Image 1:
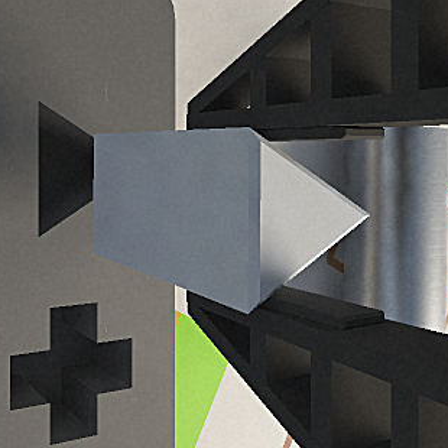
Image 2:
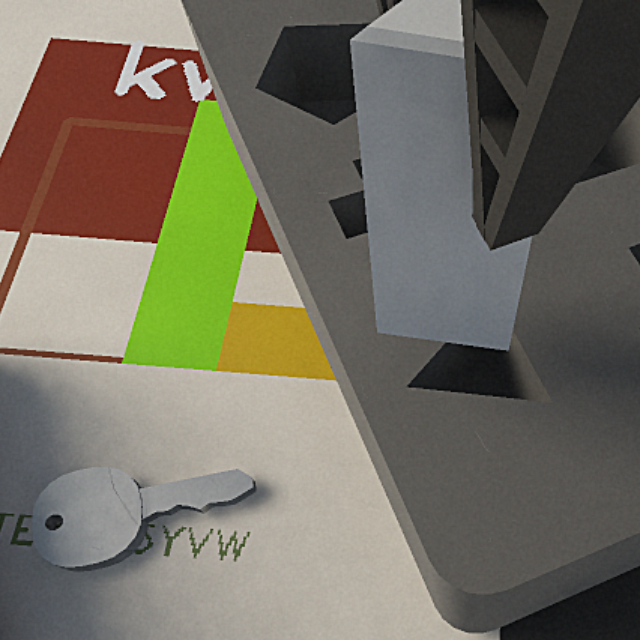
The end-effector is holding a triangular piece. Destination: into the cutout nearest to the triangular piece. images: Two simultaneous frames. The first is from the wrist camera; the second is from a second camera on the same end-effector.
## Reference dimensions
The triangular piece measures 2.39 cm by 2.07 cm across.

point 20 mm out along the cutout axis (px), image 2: [488, 290]
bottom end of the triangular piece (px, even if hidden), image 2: [447, 315]
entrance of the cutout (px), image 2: [483, 358]
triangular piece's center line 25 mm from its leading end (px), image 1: [187, 202]
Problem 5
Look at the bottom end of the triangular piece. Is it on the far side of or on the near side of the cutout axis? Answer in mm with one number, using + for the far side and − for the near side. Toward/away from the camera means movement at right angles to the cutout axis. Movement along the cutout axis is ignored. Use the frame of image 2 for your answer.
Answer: 2
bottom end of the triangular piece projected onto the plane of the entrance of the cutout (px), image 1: [97, 189]
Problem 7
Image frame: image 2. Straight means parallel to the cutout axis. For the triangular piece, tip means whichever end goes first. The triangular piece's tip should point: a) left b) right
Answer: b
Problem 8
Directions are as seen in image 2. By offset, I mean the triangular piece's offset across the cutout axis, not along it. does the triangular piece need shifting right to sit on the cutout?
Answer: yes
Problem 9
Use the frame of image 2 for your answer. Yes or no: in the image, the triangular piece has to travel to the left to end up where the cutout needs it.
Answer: No
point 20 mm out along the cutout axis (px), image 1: [119, 171]
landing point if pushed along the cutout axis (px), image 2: [447, 350]
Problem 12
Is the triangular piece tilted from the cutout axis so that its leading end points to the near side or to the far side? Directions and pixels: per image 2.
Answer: near side
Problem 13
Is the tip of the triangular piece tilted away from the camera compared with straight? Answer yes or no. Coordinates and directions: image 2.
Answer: no
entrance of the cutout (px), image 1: [74, 168]
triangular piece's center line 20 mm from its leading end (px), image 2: [452, 229]
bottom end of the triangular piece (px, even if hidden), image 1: [122, 192]
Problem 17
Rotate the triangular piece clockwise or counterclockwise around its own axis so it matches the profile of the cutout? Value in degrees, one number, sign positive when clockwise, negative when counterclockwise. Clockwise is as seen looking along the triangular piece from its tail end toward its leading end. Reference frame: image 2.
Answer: 0
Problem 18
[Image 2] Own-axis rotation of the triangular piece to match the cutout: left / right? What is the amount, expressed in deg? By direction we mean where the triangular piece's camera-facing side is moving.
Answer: 0°
